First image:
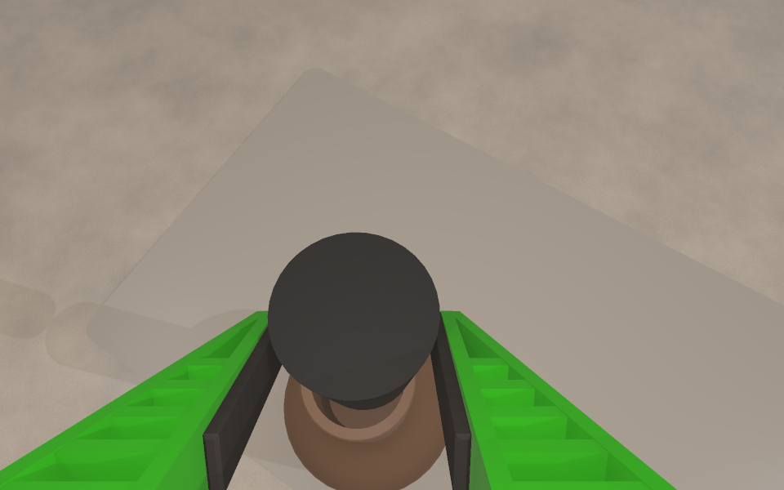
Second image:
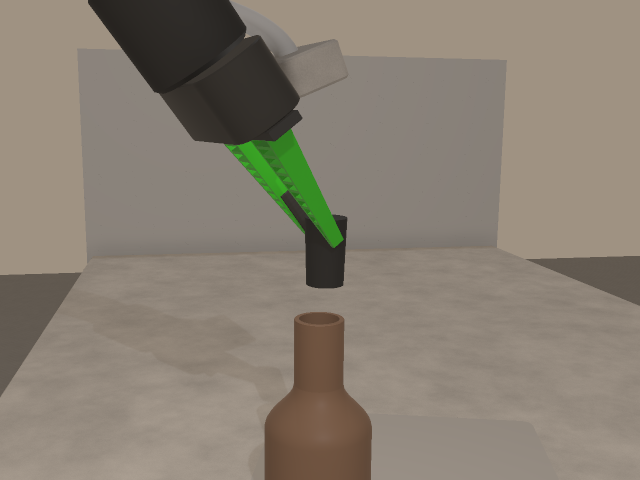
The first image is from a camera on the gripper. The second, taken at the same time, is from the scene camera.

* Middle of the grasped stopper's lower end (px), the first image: [364, 357]
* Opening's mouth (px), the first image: [357, 378]
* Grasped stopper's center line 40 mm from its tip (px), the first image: [355, 318]
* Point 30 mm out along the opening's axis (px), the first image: [349, 362]
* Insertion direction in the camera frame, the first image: [0.00, 0.38, 0.93]
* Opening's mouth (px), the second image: [319, 318]
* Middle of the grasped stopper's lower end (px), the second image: [324, 284]
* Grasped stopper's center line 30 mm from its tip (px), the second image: [325, 239]
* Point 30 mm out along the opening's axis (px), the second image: [319, 275]
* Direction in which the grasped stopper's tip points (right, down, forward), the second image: [-0.02, 0.98, 0.18]
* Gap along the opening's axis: 24.4 mm
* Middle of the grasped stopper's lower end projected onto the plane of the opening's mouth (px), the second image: [324, 319]
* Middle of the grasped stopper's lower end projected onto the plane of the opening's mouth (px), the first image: [368, 370]

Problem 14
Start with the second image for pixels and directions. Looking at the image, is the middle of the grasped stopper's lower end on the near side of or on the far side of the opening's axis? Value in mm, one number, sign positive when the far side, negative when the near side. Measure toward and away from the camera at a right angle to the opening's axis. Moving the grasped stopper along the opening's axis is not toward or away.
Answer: -1.7

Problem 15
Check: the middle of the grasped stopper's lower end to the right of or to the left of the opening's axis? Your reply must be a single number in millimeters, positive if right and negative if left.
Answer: 3.5

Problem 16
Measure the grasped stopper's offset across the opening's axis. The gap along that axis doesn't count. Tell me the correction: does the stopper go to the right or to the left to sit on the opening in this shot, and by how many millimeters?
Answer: To the left, 3.5 millimeters

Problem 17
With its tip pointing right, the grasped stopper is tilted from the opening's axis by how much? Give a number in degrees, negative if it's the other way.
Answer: 0

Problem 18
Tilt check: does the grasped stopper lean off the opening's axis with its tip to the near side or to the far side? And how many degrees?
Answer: Far side, 1 deg

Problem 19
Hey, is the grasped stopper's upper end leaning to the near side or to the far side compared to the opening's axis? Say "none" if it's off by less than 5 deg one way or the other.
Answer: none
